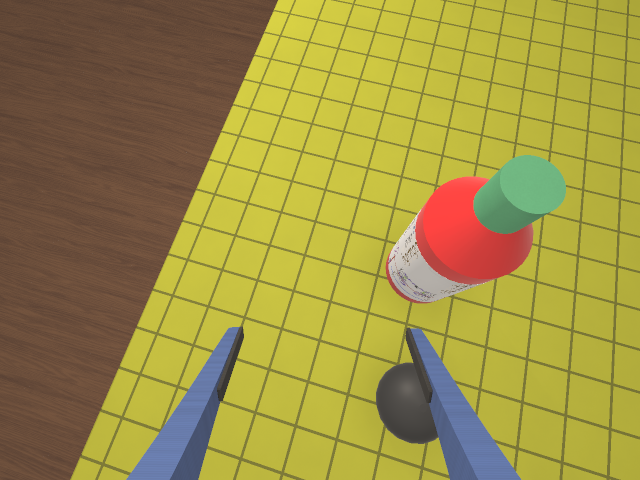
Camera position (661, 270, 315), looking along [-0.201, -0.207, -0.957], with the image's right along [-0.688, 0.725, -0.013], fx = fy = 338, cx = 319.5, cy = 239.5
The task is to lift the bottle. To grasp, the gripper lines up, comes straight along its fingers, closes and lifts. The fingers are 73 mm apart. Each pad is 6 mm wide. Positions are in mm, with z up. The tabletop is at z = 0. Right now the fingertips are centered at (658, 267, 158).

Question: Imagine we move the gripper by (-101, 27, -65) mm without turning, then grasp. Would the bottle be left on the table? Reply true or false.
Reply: false
